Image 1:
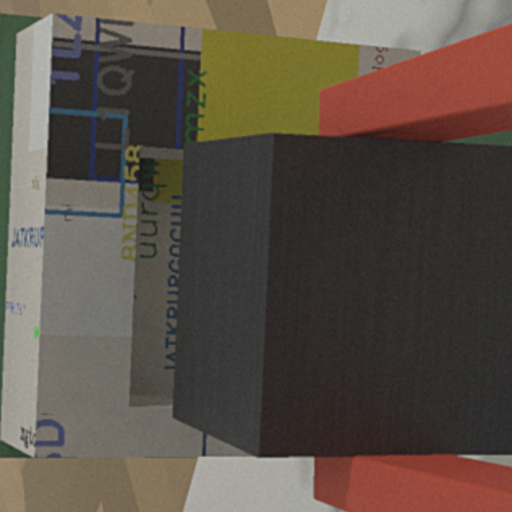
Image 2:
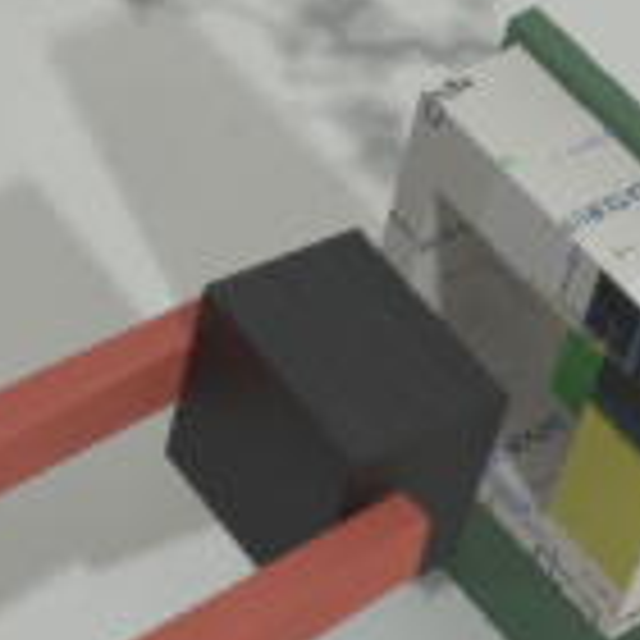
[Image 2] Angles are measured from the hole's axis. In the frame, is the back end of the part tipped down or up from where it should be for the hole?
up
